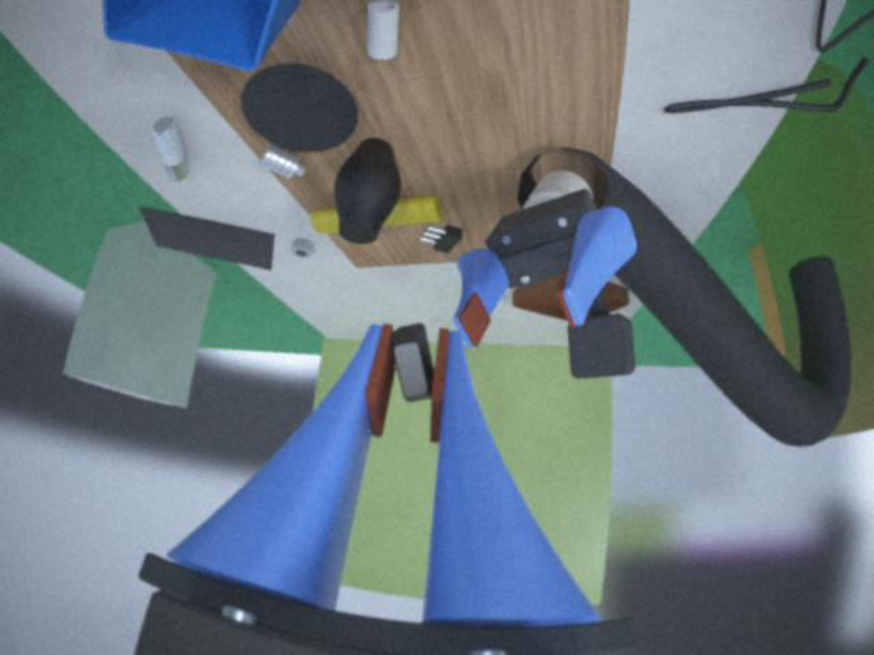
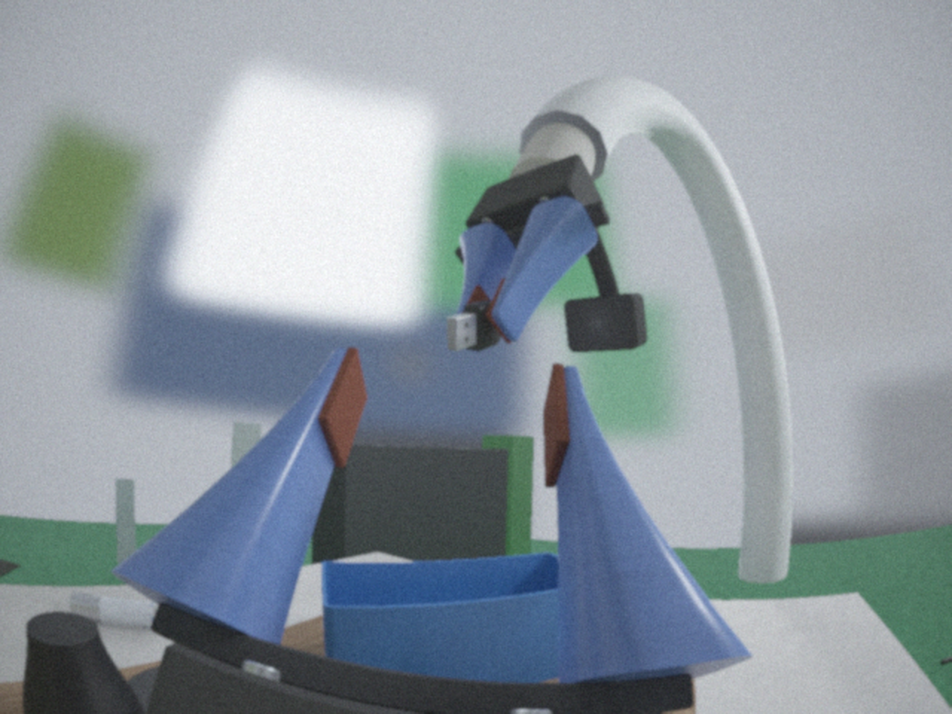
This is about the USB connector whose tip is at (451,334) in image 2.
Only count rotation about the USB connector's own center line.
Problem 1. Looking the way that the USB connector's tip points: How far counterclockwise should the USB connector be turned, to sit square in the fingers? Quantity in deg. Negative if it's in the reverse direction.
-16
